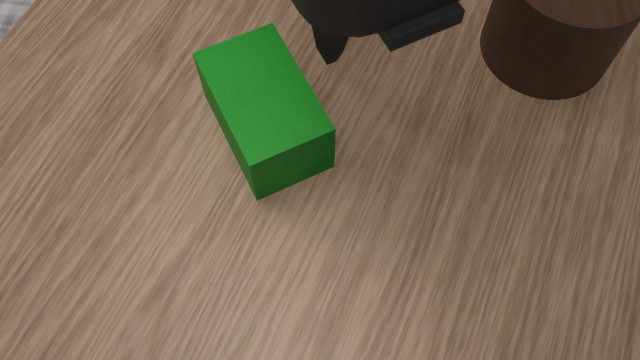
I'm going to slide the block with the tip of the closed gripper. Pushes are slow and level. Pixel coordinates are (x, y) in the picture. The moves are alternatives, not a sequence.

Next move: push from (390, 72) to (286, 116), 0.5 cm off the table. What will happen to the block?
It slides along with almost no turn.

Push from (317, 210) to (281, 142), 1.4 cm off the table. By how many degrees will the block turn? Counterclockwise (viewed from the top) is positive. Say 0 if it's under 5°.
0

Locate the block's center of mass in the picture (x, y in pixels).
(264, 111)

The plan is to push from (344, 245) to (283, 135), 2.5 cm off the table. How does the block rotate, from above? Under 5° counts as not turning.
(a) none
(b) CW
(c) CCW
a

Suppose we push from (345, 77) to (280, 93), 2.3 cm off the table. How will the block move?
It slides along with almost no turn.

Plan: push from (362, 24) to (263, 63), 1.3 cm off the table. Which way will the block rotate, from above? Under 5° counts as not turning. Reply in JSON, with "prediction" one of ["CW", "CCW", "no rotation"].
{"prediction": "CCW"}

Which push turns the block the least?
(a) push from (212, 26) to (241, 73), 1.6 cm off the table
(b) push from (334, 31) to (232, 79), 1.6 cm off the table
(a)
